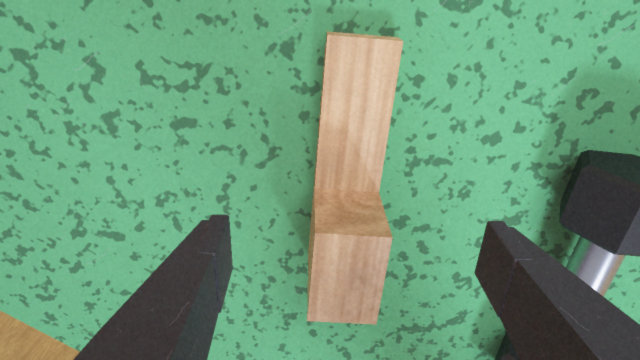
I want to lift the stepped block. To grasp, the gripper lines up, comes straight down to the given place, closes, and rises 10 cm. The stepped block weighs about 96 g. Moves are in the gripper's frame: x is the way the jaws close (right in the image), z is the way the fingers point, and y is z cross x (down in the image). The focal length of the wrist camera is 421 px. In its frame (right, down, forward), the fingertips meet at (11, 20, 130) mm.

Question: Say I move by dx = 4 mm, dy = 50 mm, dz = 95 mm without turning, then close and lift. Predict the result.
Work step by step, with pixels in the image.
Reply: Open fingertips: (272, 219) and (408, 222)
Their height above the table: 23 mm
Way in: clear.
The fingers overlap it by 36 mm from their tips.
Width at the pads: 37 mm
Once gripped, the pads press on it head-on.
Weight: about 96 g
Center of mass: (346, 215), 5 mm horizontally from the middle of where it's gripped
The pads can hold that.
Answer: It's held firmly, and lifts cleanly.

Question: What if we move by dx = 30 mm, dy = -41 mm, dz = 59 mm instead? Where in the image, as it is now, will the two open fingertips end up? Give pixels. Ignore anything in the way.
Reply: (329, 69) and (523, 76)

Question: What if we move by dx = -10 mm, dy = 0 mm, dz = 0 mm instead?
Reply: (199, 241) and (449, 247)
